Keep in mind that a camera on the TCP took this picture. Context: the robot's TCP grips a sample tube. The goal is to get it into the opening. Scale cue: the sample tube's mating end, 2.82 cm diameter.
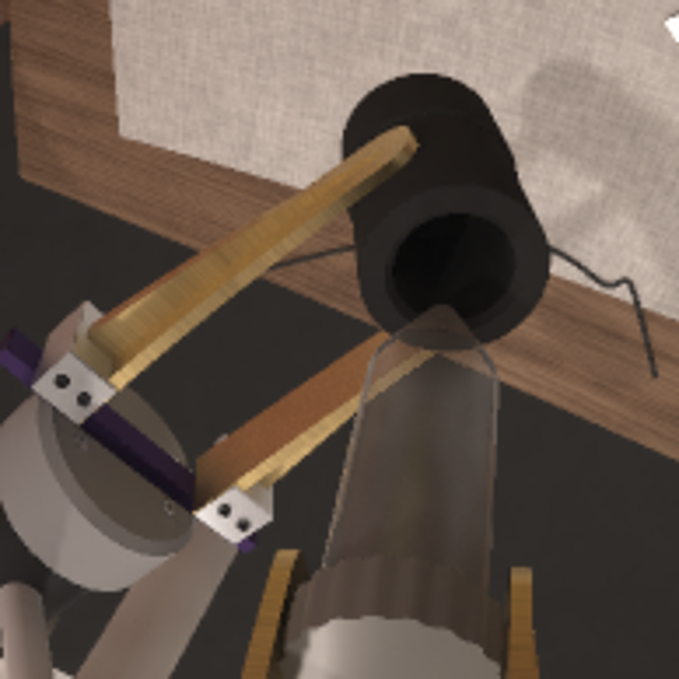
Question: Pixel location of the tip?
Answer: [442, 317]

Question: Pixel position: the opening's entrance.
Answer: [455, 273]

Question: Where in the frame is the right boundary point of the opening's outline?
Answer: [516, 257]

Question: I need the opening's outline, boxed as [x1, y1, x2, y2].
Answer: [393, 217, 517, 325]

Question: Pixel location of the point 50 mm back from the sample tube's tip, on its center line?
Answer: [421, 461]

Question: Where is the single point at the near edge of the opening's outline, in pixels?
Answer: [442, 219]

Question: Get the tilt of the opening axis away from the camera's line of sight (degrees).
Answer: 31°

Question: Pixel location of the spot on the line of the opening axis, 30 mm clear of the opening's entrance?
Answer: [476, 346]

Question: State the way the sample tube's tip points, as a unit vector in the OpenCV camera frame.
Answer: [0.02, -0.68, 0.73]

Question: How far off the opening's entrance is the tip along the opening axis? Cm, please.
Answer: 0.2 cm

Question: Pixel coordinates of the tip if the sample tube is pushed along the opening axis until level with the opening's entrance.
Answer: [441, 313]

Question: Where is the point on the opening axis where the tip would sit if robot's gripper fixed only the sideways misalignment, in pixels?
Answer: [456, 276]

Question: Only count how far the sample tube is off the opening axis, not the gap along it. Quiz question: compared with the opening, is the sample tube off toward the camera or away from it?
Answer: Away from it

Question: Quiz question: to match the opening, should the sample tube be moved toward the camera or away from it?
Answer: Toward it

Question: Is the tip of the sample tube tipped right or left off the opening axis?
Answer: right

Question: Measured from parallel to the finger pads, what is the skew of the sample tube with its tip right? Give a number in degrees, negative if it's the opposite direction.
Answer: 0

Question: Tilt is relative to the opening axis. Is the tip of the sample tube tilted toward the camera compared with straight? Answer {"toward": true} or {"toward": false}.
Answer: {"toward": false}

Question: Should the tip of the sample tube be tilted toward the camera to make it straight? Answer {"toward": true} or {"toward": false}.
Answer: {"toward": true}
